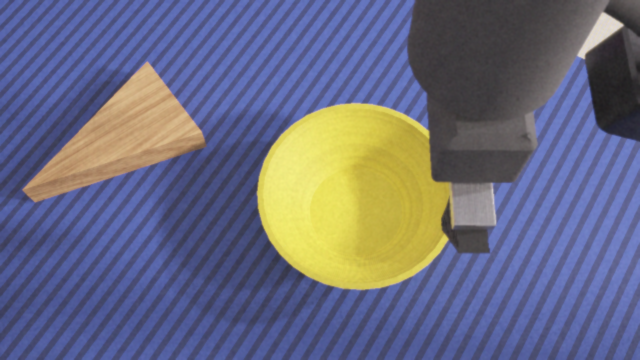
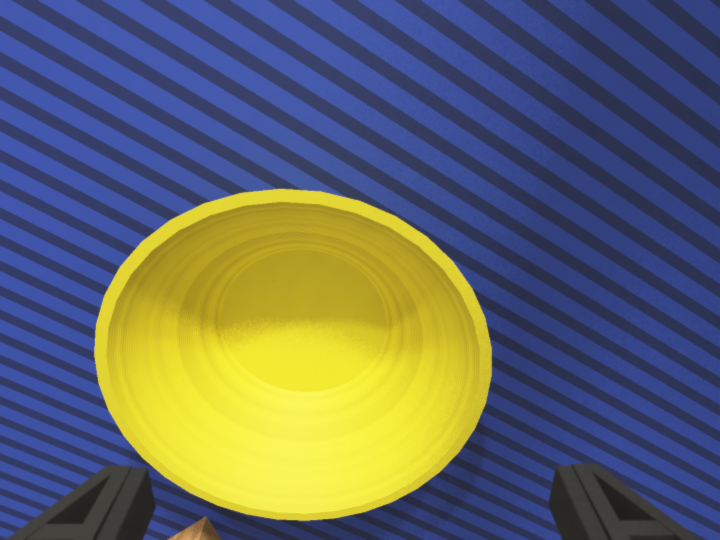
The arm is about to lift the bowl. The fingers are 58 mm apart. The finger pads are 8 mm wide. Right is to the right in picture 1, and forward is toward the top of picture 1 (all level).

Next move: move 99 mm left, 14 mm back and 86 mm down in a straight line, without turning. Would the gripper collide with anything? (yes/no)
yes
